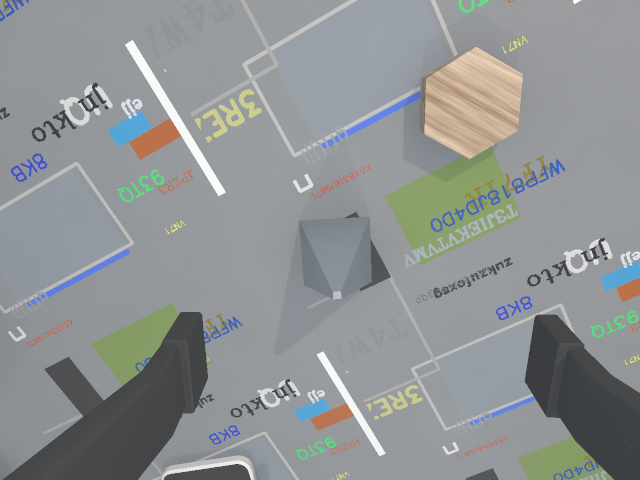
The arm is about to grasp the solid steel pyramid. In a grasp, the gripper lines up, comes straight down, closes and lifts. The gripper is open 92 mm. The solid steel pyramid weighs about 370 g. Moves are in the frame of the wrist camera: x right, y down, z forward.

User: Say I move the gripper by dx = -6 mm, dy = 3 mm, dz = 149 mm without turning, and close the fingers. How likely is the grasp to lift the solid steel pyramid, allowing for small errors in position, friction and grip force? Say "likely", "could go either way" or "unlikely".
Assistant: could go either way
